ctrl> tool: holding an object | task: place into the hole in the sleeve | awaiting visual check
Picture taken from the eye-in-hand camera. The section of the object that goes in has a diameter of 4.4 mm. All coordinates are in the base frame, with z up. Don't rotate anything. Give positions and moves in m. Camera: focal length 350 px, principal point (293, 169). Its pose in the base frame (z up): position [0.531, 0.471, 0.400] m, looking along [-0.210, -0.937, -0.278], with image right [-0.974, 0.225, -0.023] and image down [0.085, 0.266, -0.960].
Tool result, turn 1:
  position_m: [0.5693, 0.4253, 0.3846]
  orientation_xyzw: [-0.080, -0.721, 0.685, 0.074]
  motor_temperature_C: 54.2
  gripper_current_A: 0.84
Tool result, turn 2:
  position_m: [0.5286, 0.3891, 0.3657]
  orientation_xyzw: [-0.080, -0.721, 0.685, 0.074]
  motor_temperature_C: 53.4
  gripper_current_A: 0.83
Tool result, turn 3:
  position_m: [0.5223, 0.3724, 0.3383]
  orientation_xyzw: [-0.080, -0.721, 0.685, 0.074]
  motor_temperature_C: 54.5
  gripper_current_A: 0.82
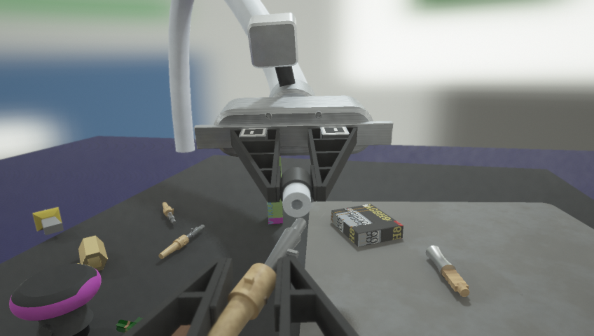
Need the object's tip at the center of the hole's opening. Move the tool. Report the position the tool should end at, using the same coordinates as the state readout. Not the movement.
[0.5187, 0.3506, 0.3365]
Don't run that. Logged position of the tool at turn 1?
[0.5693, 0.4253, 0.3846]
